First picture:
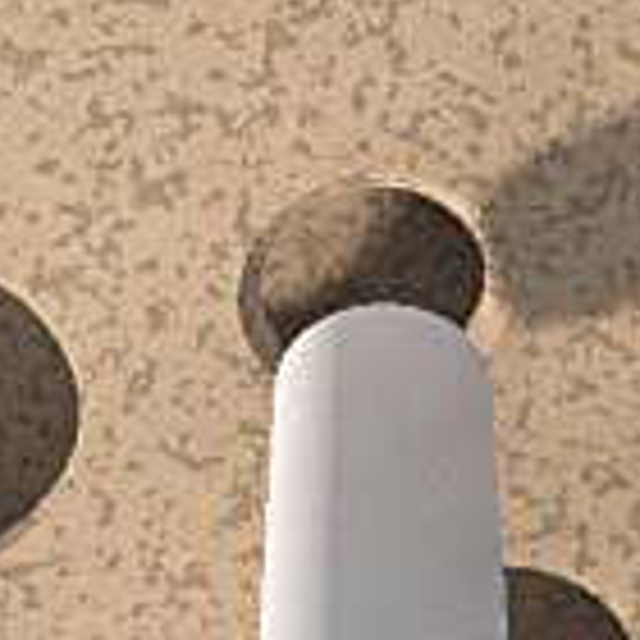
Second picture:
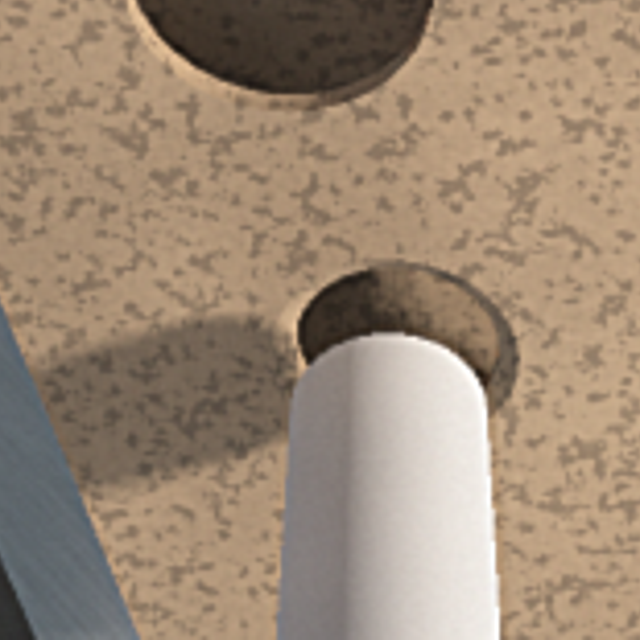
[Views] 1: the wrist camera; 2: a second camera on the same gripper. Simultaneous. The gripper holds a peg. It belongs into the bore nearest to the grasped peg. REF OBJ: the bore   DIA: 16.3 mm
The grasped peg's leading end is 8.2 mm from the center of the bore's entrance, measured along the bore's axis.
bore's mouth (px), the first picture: (375, 295)
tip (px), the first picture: (383, 393)
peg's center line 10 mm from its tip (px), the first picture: (383, 500)
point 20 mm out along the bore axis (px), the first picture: (397, 480)
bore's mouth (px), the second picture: (395, 356)
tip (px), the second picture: (388, 413)
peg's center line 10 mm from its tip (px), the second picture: (388, 510)
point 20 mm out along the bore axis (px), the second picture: (375, 559)
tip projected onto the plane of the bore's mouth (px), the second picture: (395, 335)
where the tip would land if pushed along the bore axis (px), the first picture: (375, 320)

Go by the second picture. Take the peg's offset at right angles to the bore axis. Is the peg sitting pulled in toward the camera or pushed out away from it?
Pulled in toward the camera, 2 mm.

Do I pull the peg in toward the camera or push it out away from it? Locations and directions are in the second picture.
Push it out away from the camera, 2 mm.

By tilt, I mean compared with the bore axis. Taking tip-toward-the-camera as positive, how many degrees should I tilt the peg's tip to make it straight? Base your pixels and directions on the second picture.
5 degrees

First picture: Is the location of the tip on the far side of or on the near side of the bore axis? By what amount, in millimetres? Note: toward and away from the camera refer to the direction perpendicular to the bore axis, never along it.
far side, 2 mm
